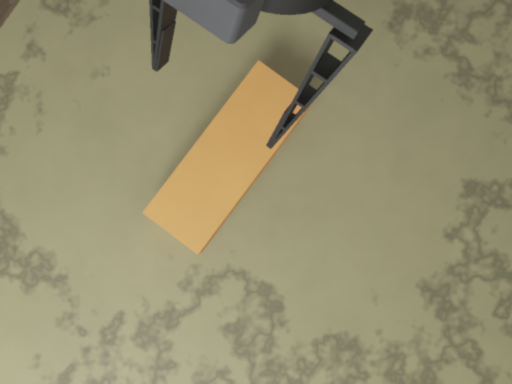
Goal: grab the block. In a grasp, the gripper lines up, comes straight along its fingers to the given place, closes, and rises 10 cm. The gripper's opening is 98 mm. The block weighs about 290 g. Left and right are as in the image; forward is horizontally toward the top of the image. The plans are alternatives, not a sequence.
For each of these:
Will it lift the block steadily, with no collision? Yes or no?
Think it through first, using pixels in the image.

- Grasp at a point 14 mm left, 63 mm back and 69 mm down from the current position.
Open fingertips: (160, 161) and (252, 224)
Their height above the table: 19 mm
Way in: clear.
The fingers overlap it by 20 mm from their tips.
Width at the pads: 59 mm
Once gripped, the pads press on it head-on.
Weight: about 290 g
Center of mass: (229, 158)
The pads can hold that.
Answer: Yes

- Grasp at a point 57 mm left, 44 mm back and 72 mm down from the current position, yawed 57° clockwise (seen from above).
Open fingertips: (156, 226) and (161, 117)
Their height above the table: 16 mm
Way in: a finger hits the block at (173, 229).
Answer: No

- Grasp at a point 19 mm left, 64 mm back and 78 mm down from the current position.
Open fingertips: (157, 164) and (246, 225)
Their height above the table: 10 mm
Way in: clear.
The fingers overlap it by 31 mm from their tips.
Width at the pads: 60 mm
Once gripped, the pads press on it head-on.
Weight: about 290 g
Center of mass: (229, 158)
The pads can hold that.
Answer: Yes

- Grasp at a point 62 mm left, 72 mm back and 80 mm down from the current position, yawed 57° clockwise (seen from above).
Open fingertips: (152, 258) and (157, 150)
Their height above the table: 8 mm
Way in: clear.
The fingers overlap it by 32 mm from their tips.
They meet a corner or a slope.
That's too steep for friction to hold.
Answer: No

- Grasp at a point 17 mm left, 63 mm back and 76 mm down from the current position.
Open fingertips: (159, 163) and (249, 224)
Their height above the table: 12 mm
Way in: clear.
The fingers overlap it by 28 mm from their tips.
Width at the pads: 59 mm
Once gripped, the pads press on it head-on.
Weight: about 290 g
Center of mass: (229, 158)
The pads can hold that.
Answer: Yes
